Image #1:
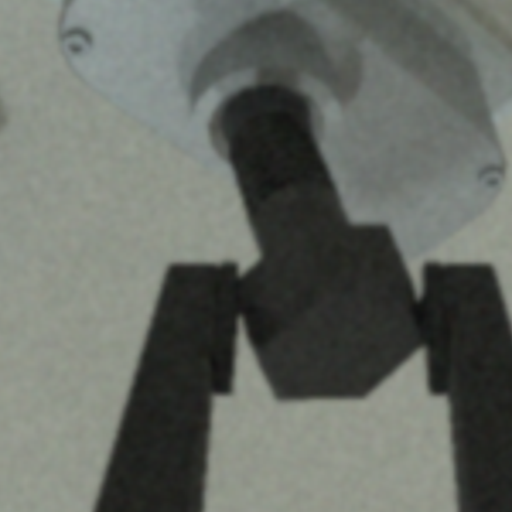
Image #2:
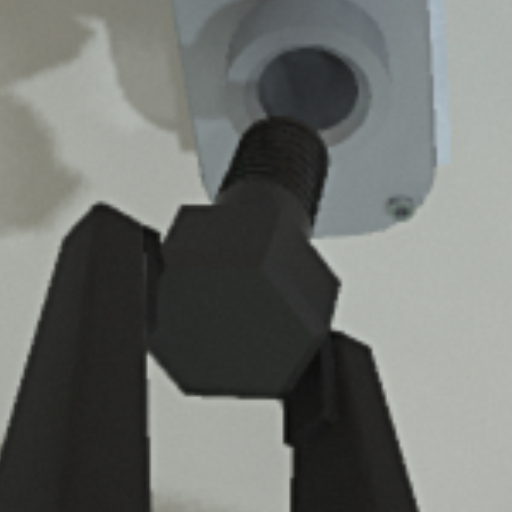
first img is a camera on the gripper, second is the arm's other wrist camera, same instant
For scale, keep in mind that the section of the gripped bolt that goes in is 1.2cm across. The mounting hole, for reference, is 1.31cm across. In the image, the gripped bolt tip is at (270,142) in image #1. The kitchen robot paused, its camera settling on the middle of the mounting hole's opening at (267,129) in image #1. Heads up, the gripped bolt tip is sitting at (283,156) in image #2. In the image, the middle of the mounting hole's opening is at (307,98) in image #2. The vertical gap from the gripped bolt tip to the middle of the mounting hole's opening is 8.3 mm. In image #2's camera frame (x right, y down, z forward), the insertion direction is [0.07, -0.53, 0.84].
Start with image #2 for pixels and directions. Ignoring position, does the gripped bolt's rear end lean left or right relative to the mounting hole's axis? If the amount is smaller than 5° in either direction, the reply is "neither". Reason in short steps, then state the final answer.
Tip at (283,156)
30 mm back along its center line: (235,294)
If it were straight, that would be at (275,321)
The difference has a component of 40.1 px left
At about 9.5 px/mm, that's 40.1 / 9.5 = 4.2 mm
Its rear end leans asin(4.2 / 30) = 8° that way, so its tip points right
=> Left

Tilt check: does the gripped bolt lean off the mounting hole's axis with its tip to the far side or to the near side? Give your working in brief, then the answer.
Tip at (283,156)
30 mm back along its center line: (235,294)
If it were straight, that would be at (275,321)
The difference has a component of 22.0 px to the near side
At about 6.94 px/mm, that's 22.0 / 6.94 = 3.2 mm
Its rear end leans asin(3.2 / 30) = 6° that way, so its tip points to the far side
=> Far side

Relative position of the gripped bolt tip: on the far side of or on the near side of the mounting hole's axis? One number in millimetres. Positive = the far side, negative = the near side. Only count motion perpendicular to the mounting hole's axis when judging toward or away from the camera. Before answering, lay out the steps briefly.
Image #2: tip at (283,156), mounting hole at (307,98)
Image #1: tip at (270,142), mounting hole at (267,129)
Let g be the gap along the axis, d the offset away from image #2's camera, and s the offset to the right in image #2
s ≈ -2.7 mm
In image #2 it looks 7.3 mm out along the axis: 0.55 g + 0.84 d + 0.01 s = 7.3
In image #1 it looks 1.8 mm out along the axis: 0.61 g - 0.64 d + 0.47 s = 1.8
Solving: g = 8.4 mm, d = 3.2 mm
=> 3.2

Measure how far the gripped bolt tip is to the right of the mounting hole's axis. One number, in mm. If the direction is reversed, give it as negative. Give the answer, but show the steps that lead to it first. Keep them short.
Tip at (283,156), mounting hole at (307,98)
Gap along the axis ≈ 8.3 mm
Pushed straight in, it lands at (285,118)
Its miss has a component of 20.9 px left
Scale that way ≈ 7.74 px/mm
Offset = 20.9 / 7.74 = 2.7 mm
=> -2.7
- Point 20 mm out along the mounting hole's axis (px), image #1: (273,225)
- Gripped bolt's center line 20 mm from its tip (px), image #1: (306,243)
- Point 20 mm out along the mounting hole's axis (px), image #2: (305,193)
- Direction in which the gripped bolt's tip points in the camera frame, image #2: [0.21, -0.43, 0.88]
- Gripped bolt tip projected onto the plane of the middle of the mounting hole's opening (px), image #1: (267,105)
